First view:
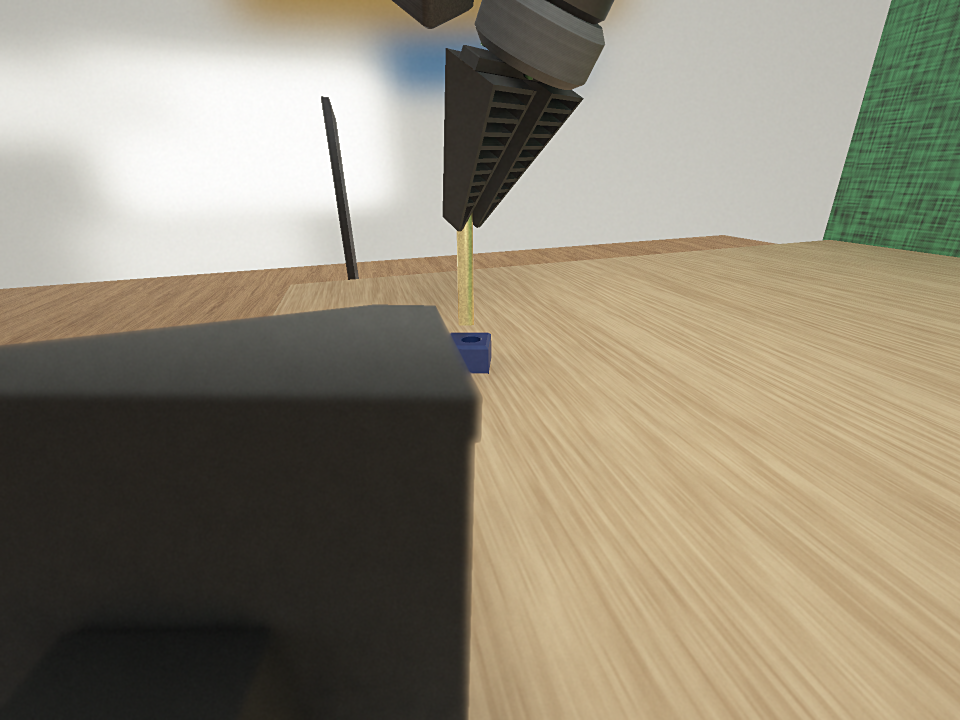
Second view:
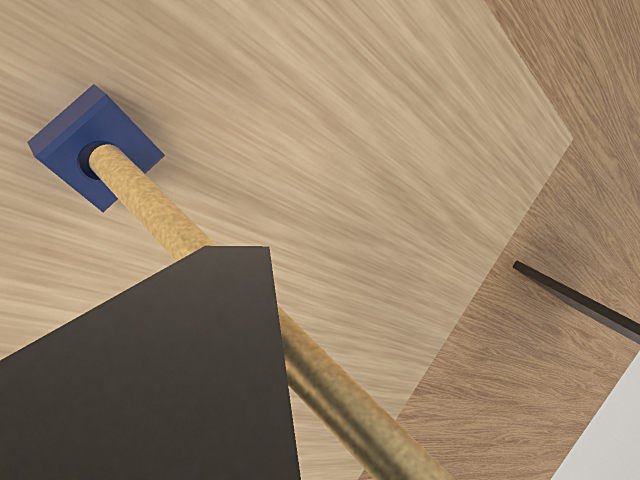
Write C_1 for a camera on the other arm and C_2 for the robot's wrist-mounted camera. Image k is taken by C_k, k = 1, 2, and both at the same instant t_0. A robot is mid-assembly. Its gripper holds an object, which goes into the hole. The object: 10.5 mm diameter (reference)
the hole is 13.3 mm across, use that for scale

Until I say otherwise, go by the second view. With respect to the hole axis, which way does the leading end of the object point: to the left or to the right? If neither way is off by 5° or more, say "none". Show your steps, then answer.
Leading end at [106, 159]
50 mm back along its center line: [190, 247]
If it were straight, that would be at [157, 220]
The difference has a component of 30.3 px to the right
At about 4.0 px/mm, that's 30.3 / 4.0 = 7.6 mm
Its back end leans asin(7.6 / 50) = 9° that way, so its leading end points to the left
Answer: Left
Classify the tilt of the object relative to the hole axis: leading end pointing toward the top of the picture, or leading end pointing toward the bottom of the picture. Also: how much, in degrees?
13° up
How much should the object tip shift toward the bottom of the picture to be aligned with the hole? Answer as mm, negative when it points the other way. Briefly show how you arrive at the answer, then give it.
Leading end at [106, 159], hole at [101, 162]
Gap along the axis ≈ 11.3 mm
Pushed straight in, it lands at [97, 149]
Its miss has a component of 13.1 px toward the top of the picture
Scale that way ≈ 2.93 px/mm
Offset = 13.1 / 2.93 = 4.5 mm
Answer: +4.5
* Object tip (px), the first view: [466, 324]
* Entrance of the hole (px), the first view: [470, 338]
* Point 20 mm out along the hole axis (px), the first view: [469, 310]
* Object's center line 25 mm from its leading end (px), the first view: [465, 286]
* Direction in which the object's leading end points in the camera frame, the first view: [0.01, 0.99, 0.15]
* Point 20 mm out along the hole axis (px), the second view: [116, 181]
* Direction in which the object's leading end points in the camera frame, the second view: [-0.67, -0.55, 0.50]
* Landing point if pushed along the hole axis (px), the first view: [466, 340]
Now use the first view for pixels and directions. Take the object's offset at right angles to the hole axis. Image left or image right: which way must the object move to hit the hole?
Image right
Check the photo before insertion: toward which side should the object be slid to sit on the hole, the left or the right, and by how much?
The right, 2.8 mm
